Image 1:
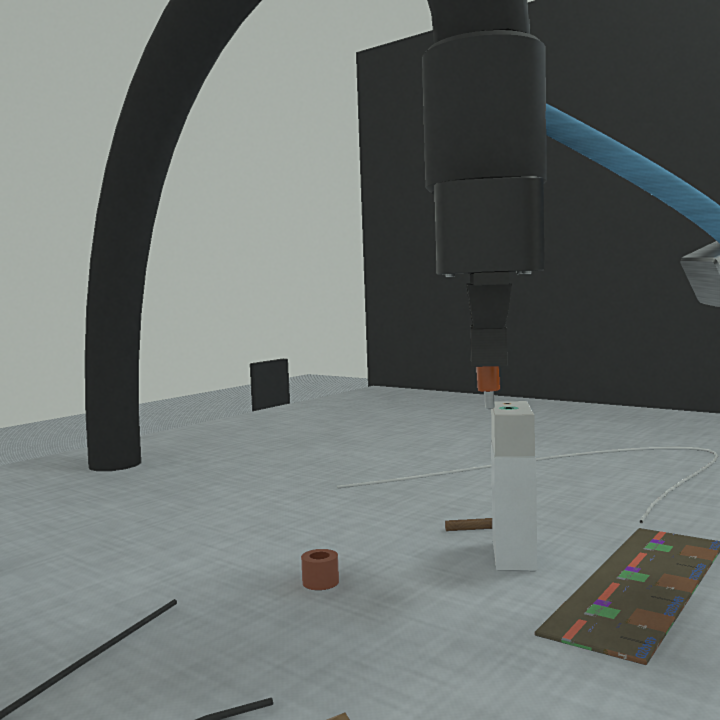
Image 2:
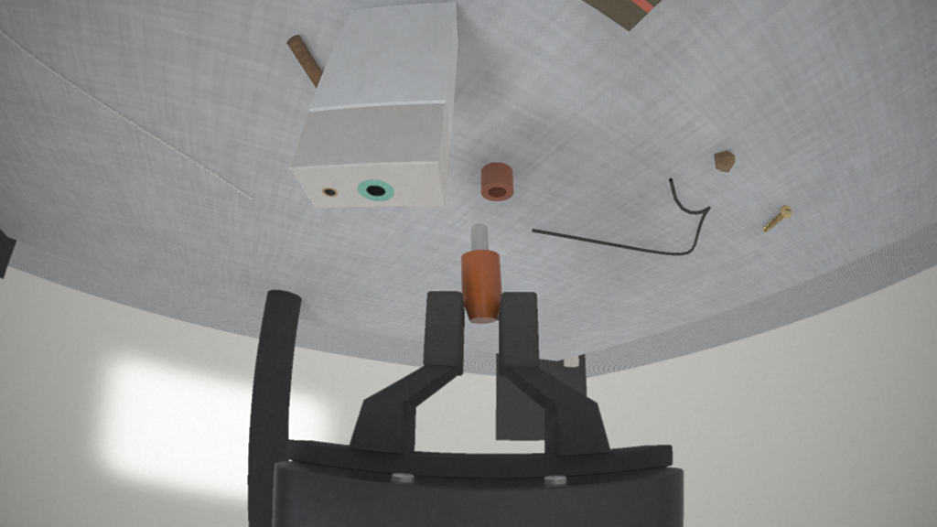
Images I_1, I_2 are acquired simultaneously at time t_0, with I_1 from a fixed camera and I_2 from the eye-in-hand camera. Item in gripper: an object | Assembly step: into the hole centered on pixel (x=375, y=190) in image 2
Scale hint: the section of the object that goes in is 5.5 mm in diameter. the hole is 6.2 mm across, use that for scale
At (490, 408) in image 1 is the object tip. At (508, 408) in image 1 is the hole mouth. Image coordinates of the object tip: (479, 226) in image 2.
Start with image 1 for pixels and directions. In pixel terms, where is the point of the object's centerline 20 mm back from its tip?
(487, 373)
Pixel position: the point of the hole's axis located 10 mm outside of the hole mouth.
(508, 391)
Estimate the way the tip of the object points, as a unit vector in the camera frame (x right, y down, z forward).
[0.09, 0.98, 0.15]
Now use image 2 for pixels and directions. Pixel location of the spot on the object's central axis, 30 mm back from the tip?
(482, 316)
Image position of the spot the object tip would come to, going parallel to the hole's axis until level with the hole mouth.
(479, 211)
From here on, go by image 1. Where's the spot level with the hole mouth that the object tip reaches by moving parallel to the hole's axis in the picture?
(490, 418)
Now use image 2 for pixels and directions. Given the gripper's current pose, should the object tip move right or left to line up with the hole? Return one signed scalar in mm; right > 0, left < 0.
-33.6
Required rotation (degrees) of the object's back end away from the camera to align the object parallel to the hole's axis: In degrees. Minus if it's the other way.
-2
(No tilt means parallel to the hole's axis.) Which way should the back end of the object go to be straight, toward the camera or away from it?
Toward the camera, by 2°.
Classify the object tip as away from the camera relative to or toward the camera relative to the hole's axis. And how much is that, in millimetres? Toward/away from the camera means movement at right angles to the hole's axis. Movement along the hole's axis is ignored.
Away, 7.1 mm
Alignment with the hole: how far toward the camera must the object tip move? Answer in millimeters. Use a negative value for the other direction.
7.1
